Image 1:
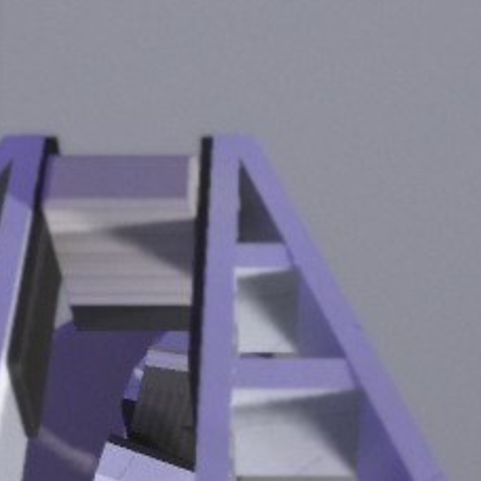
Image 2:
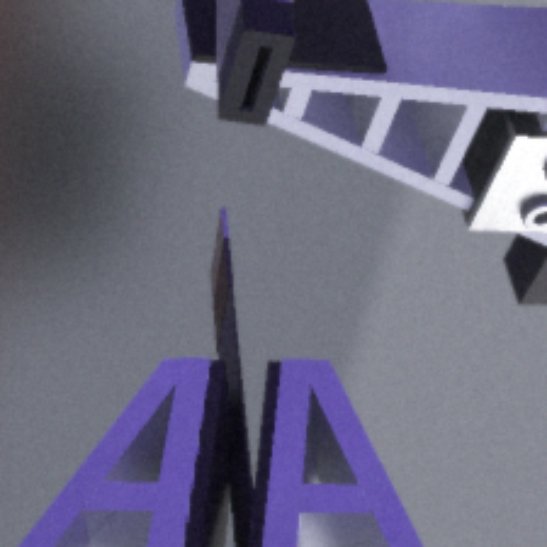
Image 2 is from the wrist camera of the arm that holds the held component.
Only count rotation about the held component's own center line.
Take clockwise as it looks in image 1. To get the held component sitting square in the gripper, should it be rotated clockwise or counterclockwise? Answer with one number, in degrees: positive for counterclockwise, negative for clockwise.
-11
